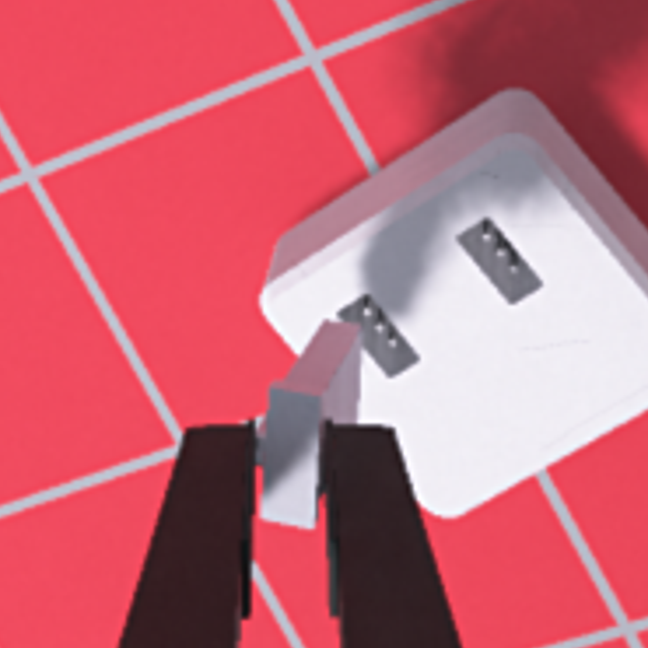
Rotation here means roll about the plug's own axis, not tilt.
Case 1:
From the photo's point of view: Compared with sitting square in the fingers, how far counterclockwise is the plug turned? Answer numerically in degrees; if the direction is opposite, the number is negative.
-4
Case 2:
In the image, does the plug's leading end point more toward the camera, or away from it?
Away
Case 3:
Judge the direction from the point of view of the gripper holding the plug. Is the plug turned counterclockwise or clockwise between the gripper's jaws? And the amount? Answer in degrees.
Clockwise, 4 degrees
